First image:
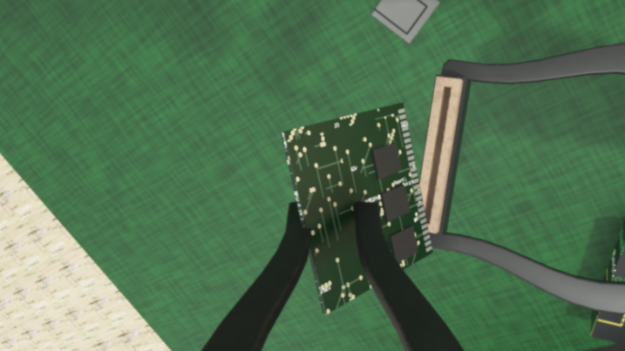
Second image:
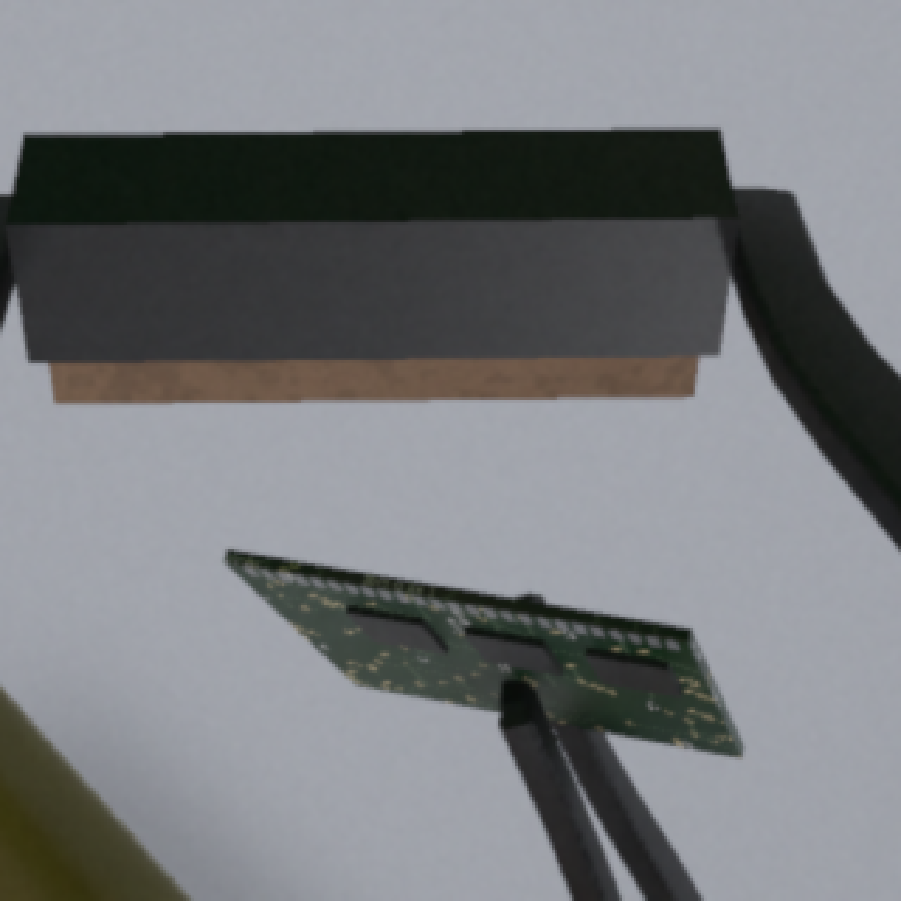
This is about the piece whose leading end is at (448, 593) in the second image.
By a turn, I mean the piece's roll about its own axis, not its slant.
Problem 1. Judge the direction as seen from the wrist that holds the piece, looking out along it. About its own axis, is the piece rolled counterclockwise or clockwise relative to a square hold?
Counterclockwise

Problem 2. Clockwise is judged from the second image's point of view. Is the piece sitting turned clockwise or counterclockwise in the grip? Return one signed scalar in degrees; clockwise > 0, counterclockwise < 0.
17

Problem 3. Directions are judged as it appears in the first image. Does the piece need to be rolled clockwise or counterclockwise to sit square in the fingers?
Clockwise
